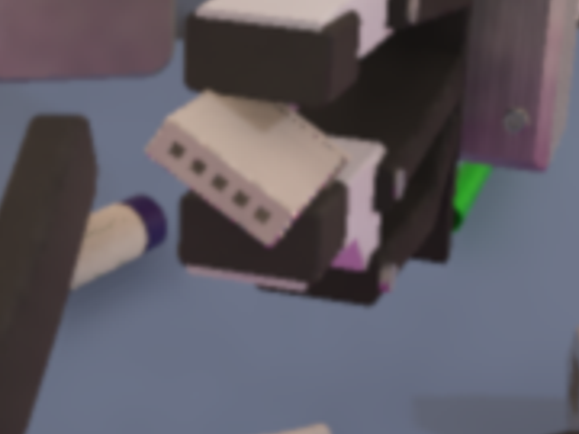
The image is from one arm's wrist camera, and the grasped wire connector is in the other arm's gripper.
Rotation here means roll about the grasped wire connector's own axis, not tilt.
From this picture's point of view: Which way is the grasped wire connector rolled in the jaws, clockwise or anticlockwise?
Clockwise

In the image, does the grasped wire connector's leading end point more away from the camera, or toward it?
Toward

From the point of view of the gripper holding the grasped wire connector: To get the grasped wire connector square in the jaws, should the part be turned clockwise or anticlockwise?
Clockwise
